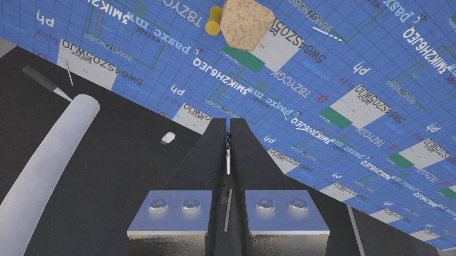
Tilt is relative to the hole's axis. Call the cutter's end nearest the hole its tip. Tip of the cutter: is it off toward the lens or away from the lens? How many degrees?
Away from the lens, 3°

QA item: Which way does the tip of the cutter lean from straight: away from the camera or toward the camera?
The tip leans 3° away from the camera.

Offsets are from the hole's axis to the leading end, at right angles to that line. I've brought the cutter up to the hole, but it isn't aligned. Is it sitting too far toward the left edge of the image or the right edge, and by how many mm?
The right edge, 5.0 mm

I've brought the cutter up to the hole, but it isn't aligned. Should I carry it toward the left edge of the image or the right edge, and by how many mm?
The left edge, 5.0 mm

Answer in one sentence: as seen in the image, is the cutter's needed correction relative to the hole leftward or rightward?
Its needed correction is leftward.

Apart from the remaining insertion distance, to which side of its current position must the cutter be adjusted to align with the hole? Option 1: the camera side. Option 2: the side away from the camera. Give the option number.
2

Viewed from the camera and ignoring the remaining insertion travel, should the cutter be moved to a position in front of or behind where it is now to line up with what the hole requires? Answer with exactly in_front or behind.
behind
